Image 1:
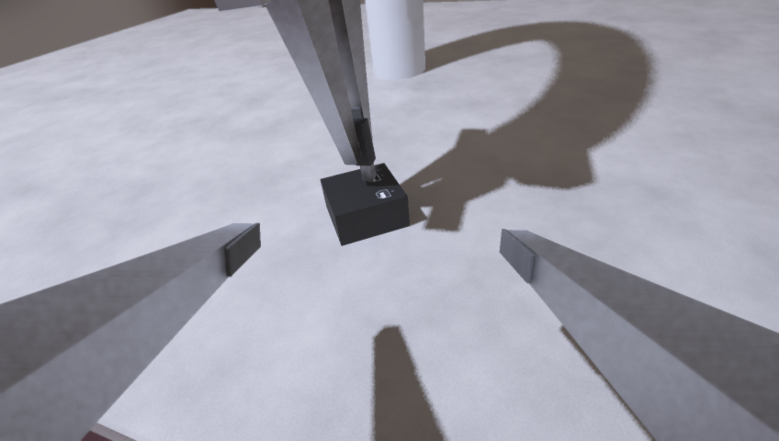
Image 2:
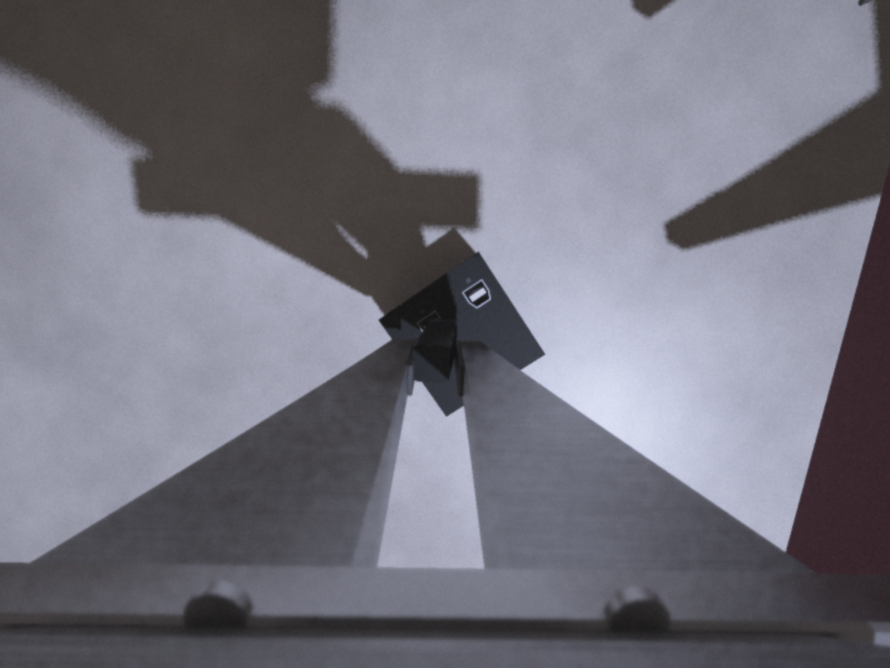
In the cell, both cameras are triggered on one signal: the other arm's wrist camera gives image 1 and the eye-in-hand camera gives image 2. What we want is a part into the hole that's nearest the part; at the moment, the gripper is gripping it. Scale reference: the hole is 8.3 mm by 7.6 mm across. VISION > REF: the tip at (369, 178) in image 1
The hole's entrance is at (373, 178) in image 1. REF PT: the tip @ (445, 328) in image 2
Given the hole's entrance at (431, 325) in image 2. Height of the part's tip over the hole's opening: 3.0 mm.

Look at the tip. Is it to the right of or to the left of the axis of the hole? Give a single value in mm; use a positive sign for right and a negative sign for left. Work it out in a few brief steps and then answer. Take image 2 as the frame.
Tip at (445, 328), hole at (431, 325)
Gap along the axis ≈ 3.0 mm
Pushed straight in, it lands at (445, 327)
Its miss has a component of 13.7 px right
Scale that way ≈ 2.57 px/mm
Offset = 13.7 / 2.57 = 5.3 mm
=> 5.3
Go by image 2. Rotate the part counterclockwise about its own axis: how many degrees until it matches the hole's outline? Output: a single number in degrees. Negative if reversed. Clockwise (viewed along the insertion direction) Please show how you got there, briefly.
Across its tip, its midline runs from (434, 328) to (455, 329)
Matched to the hole, that would run from (436, 334) to (453, 323)
So it's rolled about 36° clockwise
=> 36
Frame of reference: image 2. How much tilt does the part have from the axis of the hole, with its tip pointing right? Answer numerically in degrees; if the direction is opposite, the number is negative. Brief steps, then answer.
Tip at (445, 328)
30 mm back along its center line: (435, 353)
If it were straight, that would be at (441, 344)
The difference has a component of 6.7 px left
At about 3.22 px/mm, that's 6.7 / 3.22 = 2.1 mm
Its back end leans asin(2.1 / 30) = 4° that way, so its tip points right
=> 4
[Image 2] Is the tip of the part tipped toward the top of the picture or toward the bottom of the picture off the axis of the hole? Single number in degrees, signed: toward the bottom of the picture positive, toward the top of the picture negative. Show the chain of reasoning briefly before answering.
Tip at (445, 328)
30 mm back along its center line: (435, 353)
If it were straight, that would be at (441, 344)
The difference has a component of 9.4 px toward the bottom of the picture
At about 3.16 px/mm, that's 9.4 / 3.16 = 3.0 mm
Its back end leans asin(3.0 / 30) = 6° that way, so its tip points toward the top of the picture
=> -6
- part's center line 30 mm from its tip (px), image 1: (360, 136)
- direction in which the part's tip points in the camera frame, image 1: [0.16, 0.83, 0.54]
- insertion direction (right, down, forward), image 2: [0.03, -0.17, 0.98]
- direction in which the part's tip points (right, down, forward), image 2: [0.10, -0.27, 0.96]
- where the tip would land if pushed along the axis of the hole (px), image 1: (369, 182)
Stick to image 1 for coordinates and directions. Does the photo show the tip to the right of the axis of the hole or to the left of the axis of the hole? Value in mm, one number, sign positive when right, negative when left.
-2.6
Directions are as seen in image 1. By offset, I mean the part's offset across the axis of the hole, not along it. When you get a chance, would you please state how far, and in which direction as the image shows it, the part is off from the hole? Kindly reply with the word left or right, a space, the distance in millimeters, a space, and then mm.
left 2.6 mm
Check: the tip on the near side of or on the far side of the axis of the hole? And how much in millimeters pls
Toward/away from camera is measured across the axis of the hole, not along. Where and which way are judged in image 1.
near side, 4.7 mm
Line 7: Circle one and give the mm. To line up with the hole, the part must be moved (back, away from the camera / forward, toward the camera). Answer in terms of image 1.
Back, away from the camera, 4.7 mm
